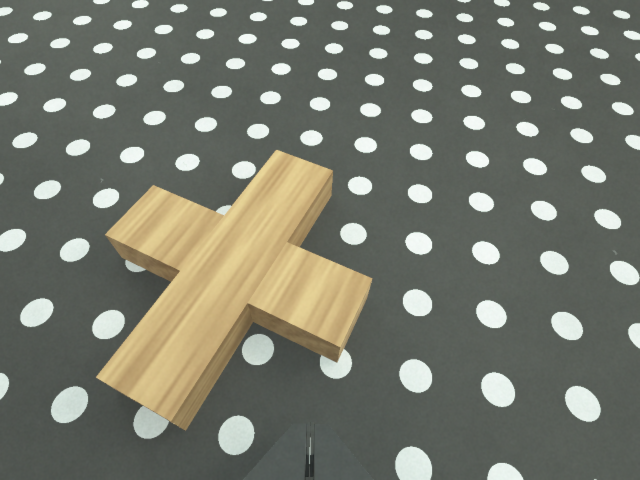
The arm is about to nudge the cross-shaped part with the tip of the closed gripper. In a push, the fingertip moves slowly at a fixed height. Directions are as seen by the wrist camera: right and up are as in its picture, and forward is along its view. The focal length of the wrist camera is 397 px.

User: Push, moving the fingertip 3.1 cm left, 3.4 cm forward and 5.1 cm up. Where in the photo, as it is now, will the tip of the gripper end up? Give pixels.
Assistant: (232, 254)

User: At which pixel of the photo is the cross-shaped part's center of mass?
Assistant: (238, 267)

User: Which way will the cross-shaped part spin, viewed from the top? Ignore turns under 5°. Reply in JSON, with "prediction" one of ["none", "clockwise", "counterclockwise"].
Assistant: {"prediction": "none"}

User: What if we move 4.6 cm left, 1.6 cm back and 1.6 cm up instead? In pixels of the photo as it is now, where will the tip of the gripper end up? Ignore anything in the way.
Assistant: (131, 400)
